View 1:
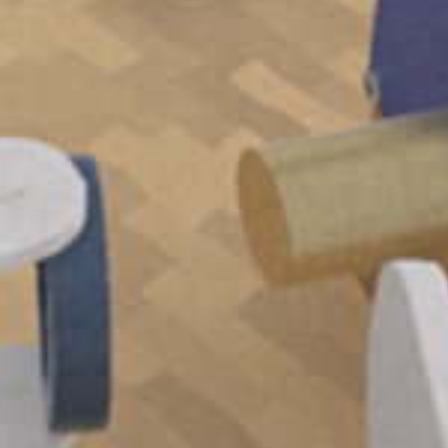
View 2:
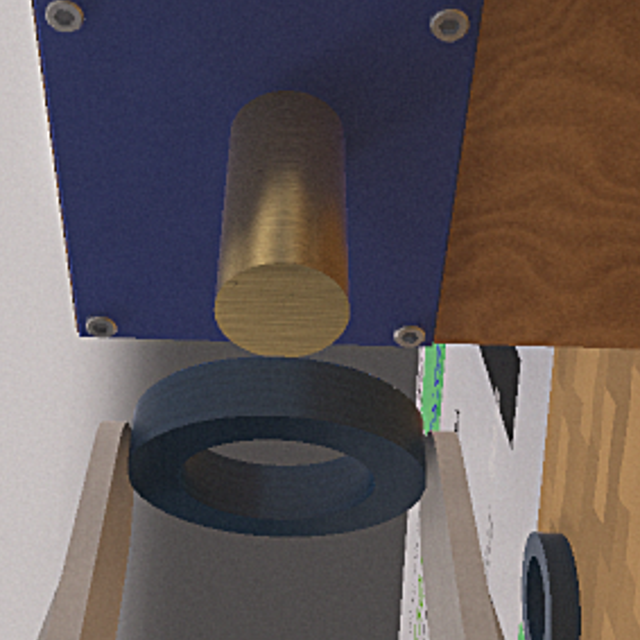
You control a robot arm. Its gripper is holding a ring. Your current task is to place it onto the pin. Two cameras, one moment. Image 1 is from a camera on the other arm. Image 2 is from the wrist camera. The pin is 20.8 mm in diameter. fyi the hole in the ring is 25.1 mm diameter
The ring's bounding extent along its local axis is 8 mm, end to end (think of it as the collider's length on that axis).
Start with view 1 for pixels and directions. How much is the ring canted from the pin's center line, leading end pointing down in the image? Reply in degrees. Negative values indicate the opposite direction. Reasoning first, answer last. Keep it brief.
Leading end at (98, 291)
10 mm back along its center line: (27, 293)
If it were straight, that would be at (29, 306)
The difference has a component of 12.8 px up in the image
At about 7.4 px/mm, that's 12.8 / 7.4 = 1.7 mm
Its tail end leans asin(1.7 / 10) = 10° that way, so its leading end points down in the image
=> 10
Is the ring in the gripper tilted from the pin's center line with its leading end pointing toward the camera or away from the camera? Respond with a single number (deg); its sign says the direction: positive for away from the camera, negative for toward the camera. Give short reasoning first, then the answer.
If it were straight, the ring would be seen about 77° from end-on
It's seen about 85° from end-on
Its tail end leans 85 - 77 = 8° away from the camera, so its leading end points toward the camera
=> -8
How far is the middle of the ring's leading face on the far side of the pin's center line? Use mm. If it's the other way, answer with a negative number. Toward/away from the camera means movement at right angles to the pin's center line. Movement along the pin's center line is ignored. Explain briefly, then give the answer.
View 1: leading end at (98, 291), pin at (263, 219)
View 2: leading end at (278, 425), pin at (281, 312)
Let g be the gap along the axis, d the offset away from view 1's camera, and s the offset downward in view 1
s ≈ 4.9 mm
In view 1 it looks 24.5 mm out along the axis: 0.95 g + 0.31 d = 24.5
In view 2 it looks 0.0 mm across the axis (right is positive): 0.74 d + 0.67 s = 0.0
Solving: g = 27.2 mm, d = -4.4 mm
=> -4.4
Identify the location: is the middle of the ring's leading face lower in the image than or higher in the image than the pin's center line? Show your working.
Leading end at (98, 291), pin at (263, 219)
Gap along the axis ≈ 27.3 mm
Pushed straight on, it lands at (281, 251)
Its miss has a component of 35.3 px down in the image
Scale that way ≈ 7.15 px/mm
Offset = 35.3 / 7.15 = 4.9 mm
=> lower
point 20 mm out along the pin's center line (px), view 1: (132, 247)
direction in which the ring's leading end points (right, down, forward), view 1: [1.00, -0.03, 0.02]
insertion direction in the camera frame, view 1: [0.96, -0.16, 0.21]
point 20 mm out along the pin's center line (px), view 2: (278, 415)
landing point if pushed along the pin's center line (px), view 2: (282, 280)
